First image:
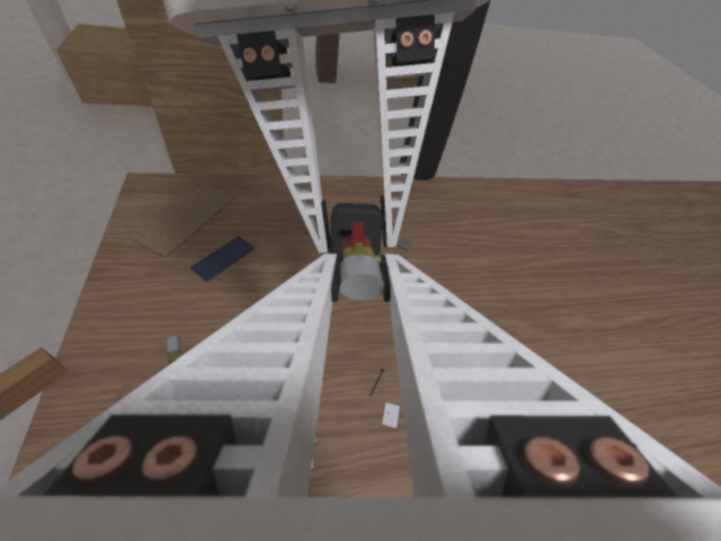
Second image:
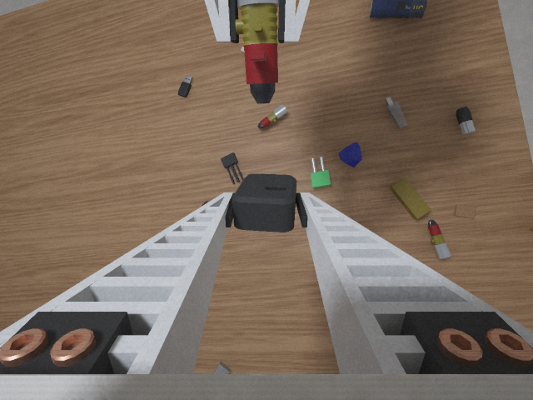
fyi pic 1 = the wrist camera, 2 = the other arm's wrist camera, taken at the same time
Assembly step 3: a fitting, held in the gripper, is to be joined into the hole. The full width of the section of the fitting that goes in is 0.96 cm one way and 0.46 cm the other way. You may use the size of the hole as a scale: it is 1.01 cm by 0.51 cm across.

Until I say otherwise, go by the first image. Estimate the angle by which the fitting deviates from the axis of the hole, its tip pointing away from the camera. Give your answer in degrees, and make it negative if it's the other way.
0
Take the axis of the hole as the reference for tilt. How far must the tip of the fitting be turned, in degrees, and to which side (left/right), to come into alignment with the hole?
2 degrees, right
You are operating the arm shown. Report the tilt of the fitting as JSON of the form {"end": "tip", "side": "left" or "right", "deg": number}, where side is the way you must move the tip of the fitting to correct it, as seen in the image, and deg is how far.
{"end": "tip", "side": "right", "deg": 2}
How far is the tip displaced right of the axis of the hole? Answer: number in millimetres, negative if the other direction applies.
4
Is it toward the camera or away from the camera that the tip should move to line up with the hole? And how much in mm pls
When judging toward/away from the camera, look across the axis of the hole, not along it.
Away, 10 mm
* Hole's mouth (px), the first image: (347, 234)
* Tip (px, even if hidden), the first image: (355, 239)
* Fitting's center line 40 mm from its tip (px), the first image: (360, 276)
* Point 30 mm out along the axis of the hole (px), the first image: (346, 253)
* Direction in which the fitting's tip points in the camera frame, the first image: [-0.05, -0.40, 0.92]
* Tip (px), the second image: (263, 103)
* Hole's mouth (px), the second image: (275, 188)
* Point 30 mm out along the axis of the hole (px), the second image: (276, 123)
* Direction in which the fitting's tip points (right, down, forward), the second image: [0.05, 0.92, 0.40]
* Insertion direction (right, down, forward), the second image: [0.00, 0.91, 0.41]
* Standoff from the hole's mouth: 39 mm
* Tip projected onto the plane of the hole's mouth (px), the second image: (264, 195)
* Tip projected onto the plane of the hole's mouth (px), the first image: (355, 217)
